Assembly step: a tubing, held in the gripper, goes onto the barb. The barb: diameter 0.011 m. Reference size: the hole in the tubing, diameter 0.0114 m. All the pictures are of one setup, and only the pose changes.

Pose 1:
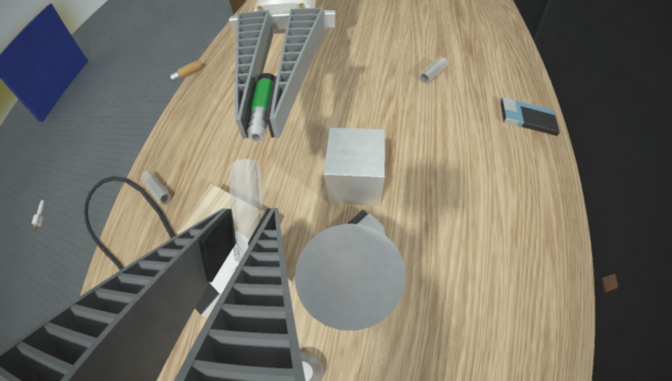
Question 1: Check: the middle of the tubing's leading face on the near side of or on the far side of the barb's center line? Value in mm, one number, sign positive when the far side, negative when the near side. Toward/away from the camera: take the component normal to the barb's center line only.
-8
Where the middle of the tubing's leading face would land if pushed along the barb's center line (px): [251, 128]
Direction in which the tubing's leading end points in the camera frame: [-0.17, -0.91, 0.37]
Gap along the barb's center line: 24 mm

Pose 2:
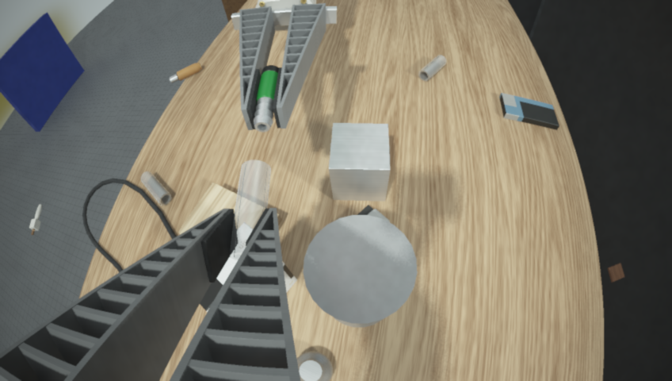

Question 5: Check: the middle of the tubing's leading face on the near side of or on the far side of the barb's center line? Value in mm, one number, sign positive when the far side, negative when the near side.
0
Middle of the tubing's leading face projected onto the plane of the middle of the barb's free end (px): [262, 127]
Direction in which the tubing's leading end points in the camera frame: [-0.02, -0.88, 0.48]
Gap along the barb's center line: 27 mm

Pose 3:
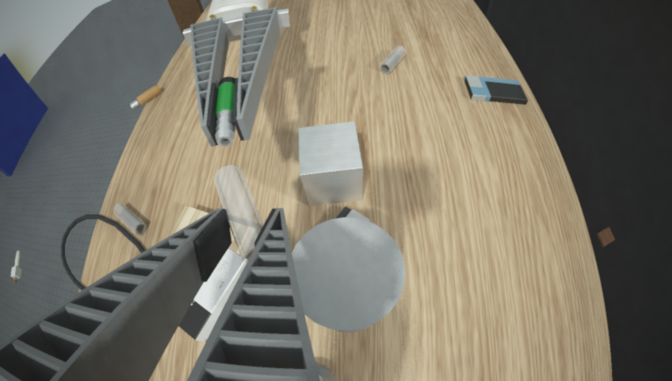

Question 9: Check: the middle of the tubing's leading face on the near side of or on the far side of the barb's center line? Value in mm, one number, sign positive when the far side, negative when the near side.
5
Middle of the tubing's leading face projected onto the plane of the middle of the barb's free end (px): [228, 148]
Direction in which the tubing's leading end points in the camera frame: [-0.46, -0.76, 0.45]
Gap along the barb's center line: 17 mm
